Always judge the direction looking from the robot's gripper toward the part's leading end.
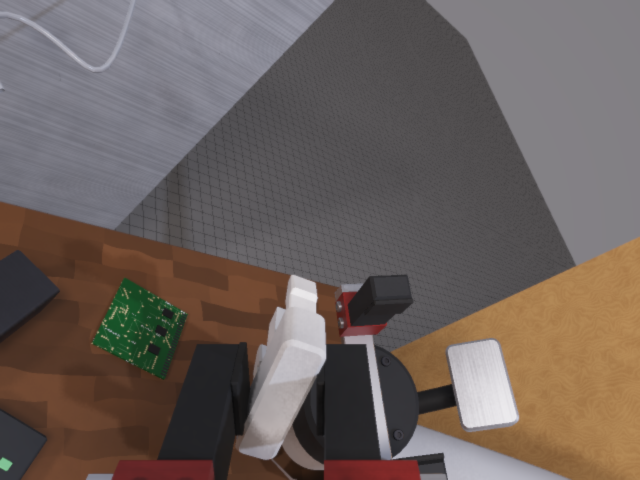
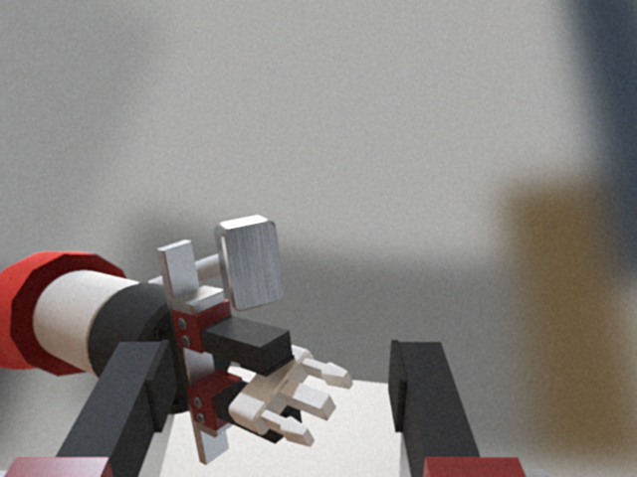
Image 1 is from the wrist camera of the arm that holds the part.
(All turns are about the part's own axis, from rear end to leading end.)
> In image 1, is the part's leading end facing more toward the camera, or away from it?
Away
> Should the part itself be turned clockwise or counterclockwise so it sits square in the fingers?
Counterclockwise
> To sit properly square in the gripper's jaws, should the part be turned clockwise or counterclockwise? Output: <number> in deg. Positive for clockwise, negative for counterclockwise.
-23
